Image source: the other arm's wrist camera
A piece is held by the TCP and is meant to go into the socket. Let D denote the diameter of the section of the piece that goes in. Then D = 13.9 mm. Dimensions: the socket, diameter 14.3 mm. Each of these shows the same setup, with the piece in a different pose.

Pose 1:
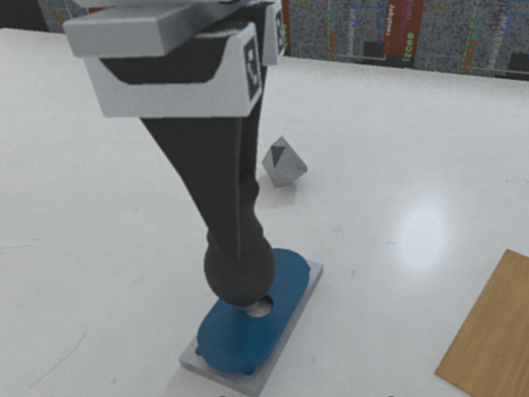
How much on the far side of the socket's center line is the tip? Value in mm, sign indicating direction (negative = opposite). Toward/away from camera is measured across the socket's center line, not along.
1.5
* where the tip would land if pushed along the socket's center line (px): (247, 304)
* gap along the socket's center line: 2.5 mm

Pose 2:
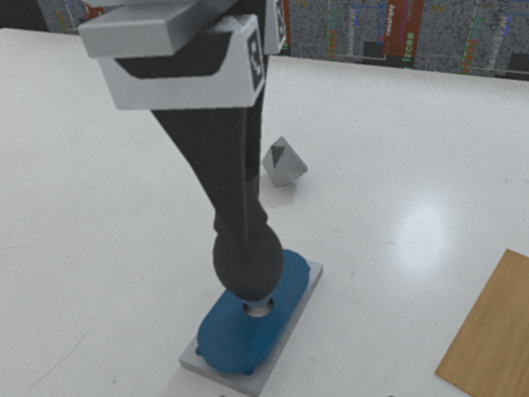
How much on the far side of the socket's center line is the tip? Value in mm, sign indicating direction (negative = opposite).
0.0
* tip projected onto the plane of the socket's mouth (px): (258, 304)
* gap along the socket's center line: 3.3 mm

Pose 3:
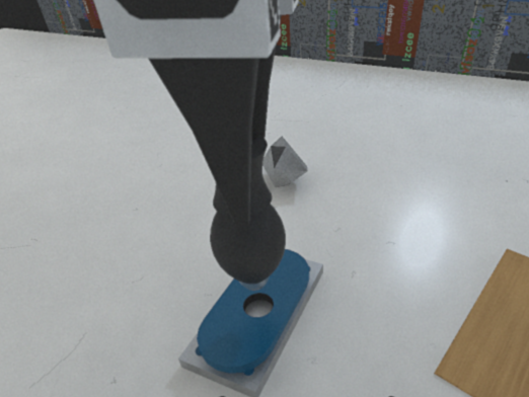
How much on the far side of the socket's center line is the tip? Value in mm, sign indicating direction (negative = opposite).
0.0
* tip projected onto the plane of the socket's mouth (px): (258, 304)
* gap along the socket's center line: 16.3 mm

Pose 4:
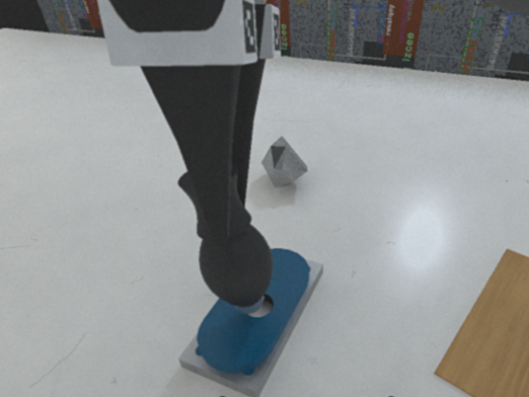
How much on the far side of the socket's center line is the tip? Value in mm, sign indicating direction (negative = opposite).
-3.8
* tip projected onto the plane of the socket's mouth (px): (252, 312)
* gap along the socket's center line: 5.1 mm

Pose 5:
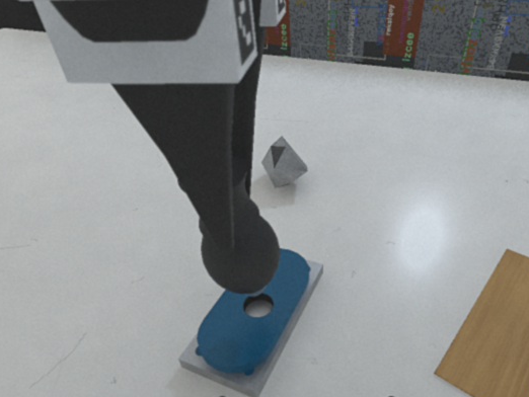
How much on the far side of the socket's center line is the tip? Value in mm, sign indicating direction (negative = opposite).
-2.1
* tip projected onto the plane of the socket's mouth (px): (257, 308)
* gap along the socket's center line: 15.8 mm
